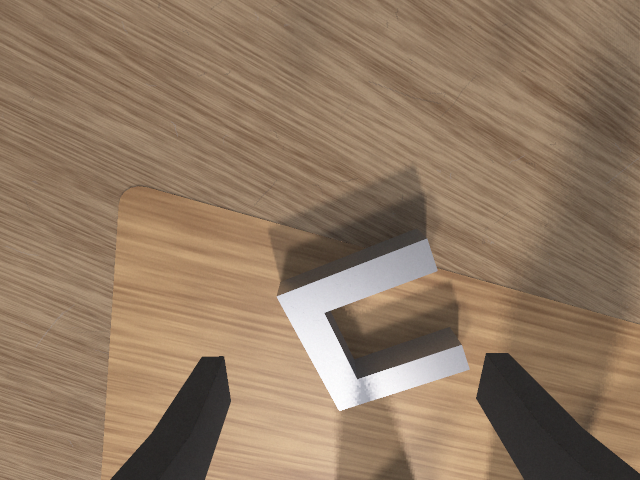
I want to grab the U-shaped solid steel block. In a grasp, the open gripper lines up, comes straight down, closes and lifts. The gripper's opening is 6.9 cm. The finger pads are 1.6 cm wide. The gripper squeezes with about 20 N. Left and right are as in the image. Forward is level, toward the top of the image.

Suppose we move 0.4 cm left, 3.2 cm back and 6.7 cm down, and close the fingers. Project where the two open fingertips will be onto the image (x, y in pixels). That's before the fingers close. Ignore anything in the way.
(264, 326) and (396, 325)

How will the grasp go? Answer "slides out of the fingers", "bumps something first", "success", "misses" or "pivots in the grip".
success

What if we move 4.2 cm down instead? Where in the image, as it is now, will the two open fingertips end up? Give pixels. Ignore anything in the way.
(257, 299) and (427, 297)

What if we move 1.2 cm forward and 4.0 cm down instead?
(256, 275) and (433, 272)

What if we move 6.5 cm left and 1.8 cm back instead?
(12, 428) and (246, 425)

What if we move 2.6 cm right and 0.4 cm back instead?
(322, 392) and (570, 389)

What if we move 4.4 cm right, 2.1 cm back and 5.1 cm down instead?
(359, 328) and (510, 326)

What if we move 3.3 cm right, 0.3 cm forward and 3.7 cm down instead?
(340, 297) and (518, 295)

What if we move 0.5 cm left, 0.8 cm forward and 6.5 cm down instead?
(255, 257) and (402, 255)
